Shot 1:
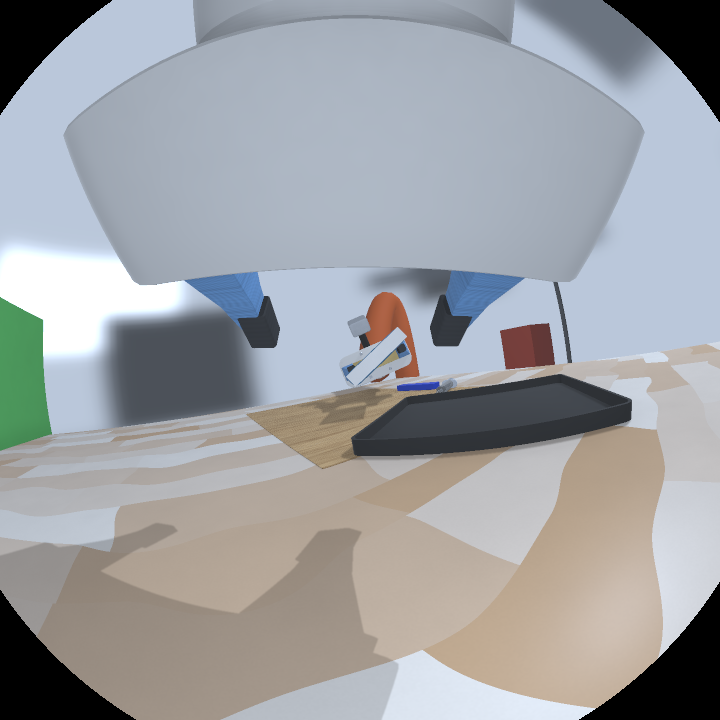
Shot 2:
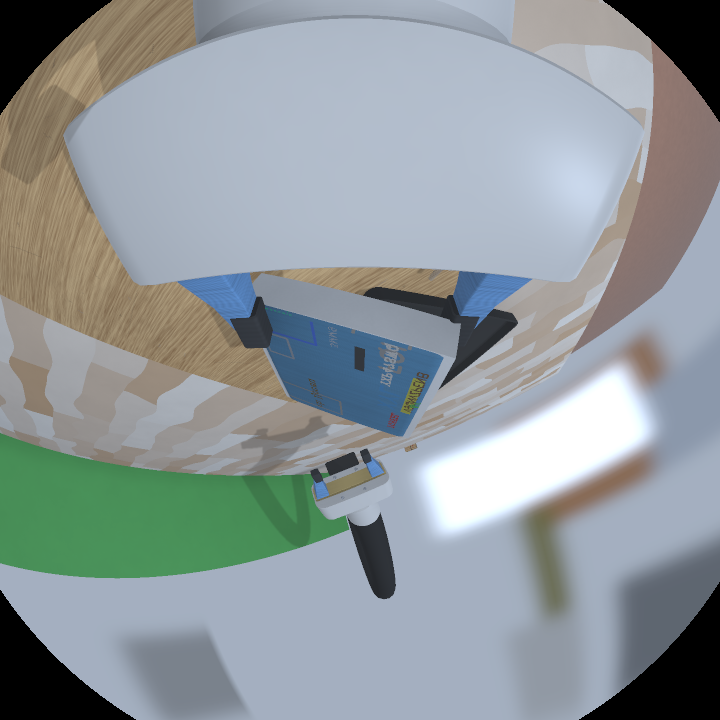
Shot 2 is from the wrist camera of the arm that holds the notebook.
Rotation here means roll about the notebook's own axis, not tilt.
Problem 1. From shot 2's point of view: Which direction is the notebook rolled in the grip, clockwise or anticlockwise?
Clockwise
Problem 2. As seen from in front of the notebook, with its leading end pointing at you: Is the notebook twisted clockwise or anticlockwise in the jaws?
Anticlockwise
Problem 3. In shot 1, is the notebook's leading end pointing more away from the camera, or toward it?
Toward
